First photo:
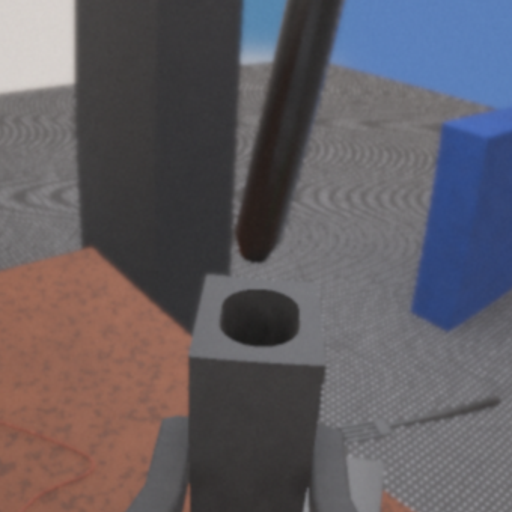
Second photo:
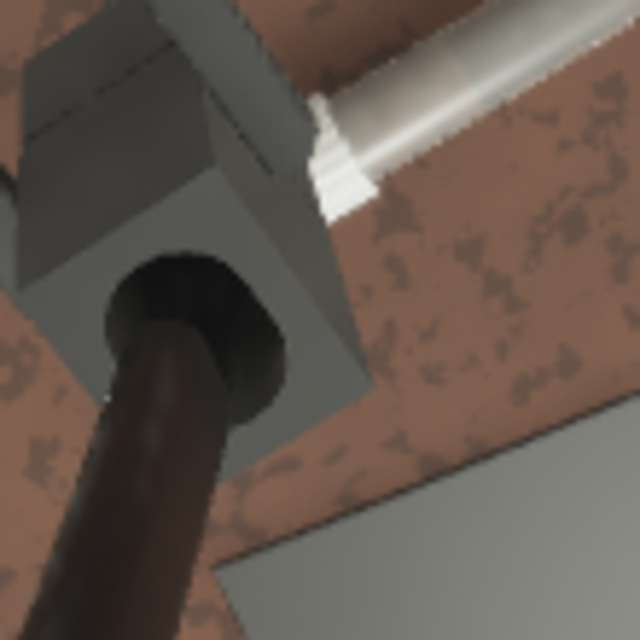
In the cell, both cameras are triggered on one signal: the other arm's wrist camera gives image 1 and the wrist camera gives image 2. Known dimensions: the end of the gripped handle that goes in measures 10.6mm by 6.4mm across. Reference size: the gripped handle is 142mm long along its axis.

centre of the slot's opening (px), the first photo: (260, 316)
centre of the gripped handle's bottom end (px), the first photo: (255, 251)
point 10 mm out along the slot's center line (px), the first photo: (263, 259)
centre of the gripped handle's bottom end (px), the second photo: (185, 361)
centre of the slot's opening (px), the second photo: (196, 343)
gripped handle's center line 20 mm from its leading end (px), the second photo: (147, 486)
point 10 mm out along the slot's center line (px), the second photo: (203, 396)
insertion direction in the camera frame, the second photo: [0.04, -0.26, 0.96]
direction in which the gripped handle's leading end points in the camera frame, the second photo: [0.21, -0.28, 0.94]
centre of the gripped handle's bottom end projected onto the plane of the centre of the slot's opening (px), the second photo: (176, 290)
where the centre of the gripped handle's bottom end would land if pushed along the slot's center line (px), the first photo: (250, 332)
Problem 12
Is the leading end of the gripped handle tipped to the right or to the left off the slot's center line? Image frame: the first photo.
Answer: left
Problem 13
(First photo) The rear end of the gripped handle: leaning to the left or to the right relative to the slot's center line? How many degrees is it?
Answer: right, 9°
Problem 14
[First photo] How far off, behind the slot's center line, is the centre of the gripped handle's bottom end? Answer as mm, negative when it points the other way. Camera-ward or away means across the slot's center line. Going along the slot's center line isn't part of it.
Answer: -4.7
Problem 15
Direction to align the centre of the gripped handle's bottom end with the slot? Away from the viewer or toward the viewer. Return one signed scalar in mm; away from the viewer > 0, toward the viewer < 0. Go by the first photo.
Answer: 4.7
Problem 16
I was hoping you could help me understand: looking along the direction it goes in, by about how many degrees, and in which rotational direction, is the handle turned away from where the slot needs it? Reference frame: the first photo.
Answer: 11° clockwise
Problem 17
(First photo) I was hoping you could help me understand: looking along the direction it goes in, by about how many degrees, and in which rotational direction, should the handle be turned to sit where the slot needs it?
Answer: 11° counterclockwise
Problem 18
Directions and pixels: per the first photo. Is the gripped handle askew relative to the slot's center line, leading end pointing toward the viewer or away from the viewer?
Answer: away
